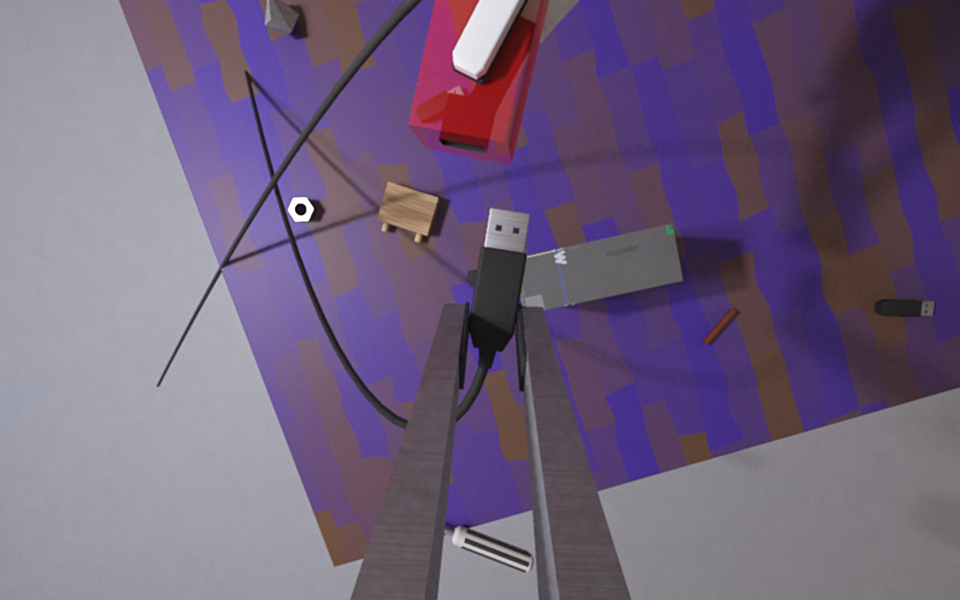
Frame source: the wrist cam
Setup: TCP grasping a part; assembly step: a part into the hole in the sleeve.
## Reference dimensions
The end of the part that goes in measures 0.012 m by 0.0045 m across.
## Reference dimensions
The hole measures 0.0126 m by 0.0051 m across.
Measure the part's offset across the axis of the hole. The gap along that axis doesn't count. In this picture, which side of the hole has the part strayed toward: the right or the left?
It has strayed toward the right.
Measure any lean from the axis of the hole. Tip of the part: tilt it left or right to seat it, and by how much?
Right by 4°
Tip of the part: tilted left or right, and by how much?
Left by 4°
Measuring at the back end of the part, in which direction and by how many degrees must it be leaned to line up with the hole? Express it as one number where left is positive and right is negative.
+4°
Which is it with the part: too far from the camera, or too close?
Too far from the camera, 14.9 mm.
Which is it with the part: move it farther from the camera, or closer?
Move it closer to the camera, 14.9 mm.
